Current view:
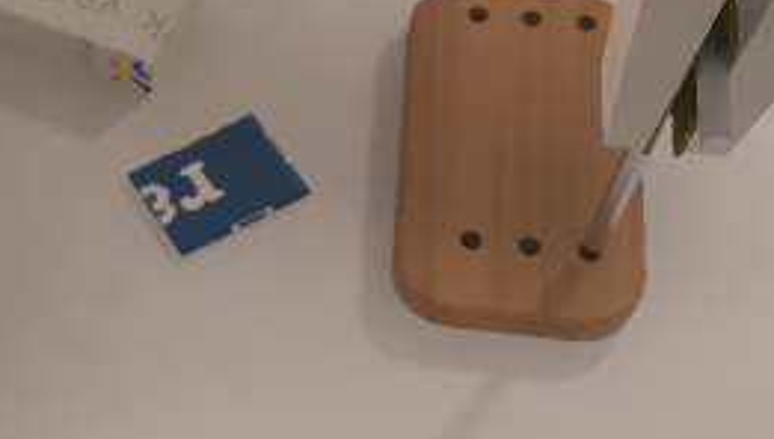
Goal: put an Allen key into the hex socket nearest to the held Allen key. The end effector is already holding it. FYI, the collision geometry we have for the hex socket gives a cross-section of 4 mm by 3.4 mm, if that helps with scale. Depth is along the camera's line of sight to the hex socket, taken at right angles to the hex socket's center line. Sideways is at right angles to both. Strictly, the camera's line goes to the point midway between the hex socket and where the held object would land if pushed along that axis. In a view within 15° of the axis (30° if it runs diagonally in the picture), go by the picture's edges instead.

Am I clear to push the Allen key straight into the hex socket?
Yes. It's lined up and straight, so guide it straight in.
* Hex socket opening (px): (589, 252)
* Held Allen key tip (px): (593, 243)
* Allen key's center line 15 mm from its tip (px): (617, 195)
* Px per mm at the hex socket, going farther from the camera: 5.1
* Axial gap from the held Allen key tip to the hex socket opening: 2.9 mm
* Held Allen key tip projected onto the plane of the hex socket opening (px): (589, 252)
